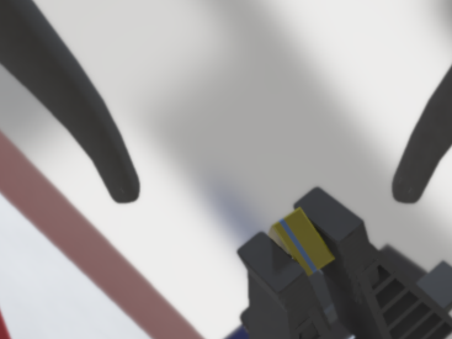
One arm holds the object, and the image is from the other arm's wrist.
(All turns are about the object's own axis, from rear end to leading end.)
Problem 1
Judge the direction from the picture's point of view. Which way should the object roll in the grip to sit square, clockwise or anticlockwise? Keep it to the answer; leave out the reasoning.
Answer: Anticlockwise
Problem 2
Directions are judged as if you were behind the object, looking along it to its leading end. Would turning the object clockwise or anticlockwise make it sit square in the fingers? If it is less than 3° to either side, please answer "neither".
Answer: Clockwise
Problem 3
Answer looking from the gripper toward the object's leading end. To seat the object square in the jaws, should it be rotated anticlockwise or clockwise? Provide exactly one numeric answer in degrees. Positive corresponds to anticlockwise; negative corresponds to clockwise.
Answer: -6
